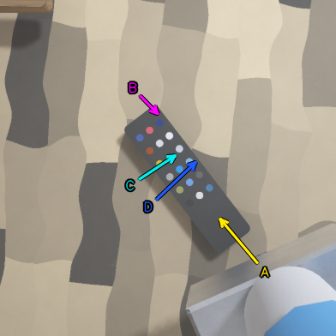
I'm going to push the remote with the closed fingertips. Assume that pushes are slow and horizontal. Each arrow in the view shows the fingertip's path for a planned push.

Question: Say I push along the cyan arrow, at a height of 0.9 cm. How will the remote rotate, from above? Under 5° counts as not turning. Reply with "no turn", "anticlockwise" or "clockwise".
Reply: clockwise
